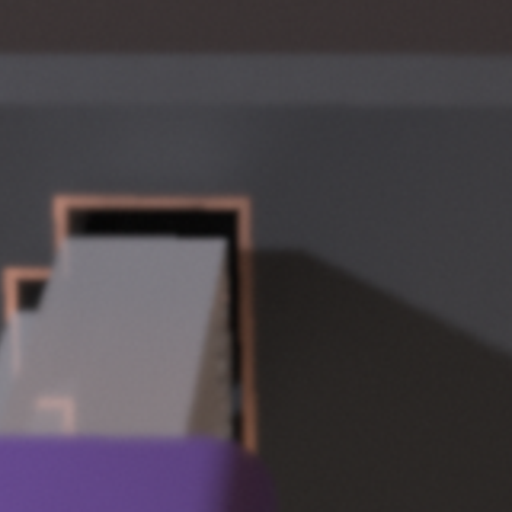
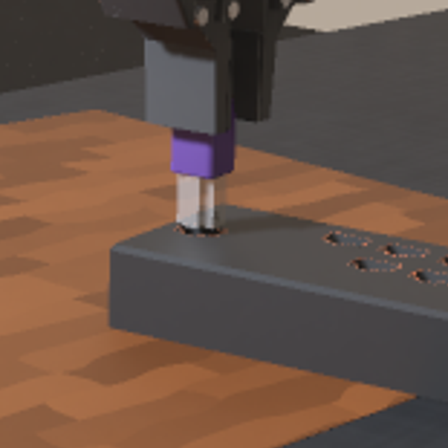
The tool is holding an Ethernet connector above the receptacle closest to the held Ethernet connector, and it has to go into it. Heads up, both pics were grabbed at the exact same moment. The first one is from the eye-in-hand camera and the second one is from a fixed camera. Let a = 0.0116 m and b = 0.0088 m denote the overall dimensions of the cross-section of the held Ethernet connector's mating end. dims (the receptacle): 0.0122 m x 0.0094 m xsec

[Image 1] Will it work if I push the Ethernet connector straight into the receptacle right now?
Yes. It's lined up and straight, so slide it straight in.
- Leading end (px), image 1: (149, 363)
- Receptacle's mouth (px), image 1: (156, 338)
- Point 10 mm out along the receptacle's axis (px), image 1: (123, 485)
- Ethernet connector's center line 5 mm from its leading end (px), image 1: (131, 435)
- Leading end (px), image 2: (201, 223)
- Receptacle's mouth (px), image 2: (200, 230)
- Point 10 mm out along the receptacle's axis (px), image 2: (202, 195)
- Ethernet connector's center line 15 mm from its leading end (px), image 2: (202, 171)
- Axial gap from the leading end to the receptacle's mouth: 1.8 mm
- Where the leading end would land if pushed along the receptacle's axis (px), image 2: (200, 230)
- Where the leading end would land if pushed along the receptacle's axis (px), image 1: (154, 338)
